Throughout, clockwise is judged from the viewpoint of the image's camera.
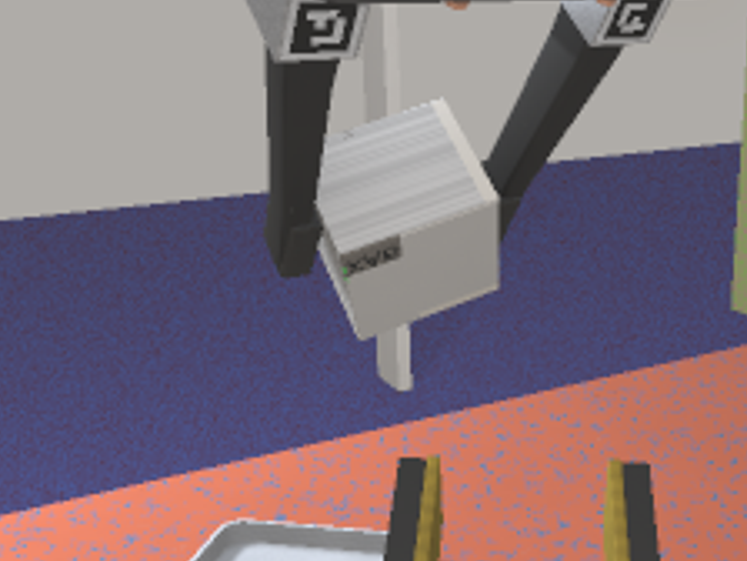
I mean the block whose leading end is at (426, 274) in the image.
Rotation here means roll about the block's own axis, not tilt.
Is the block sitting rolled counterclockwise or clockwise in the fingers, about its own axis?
counterclockwise
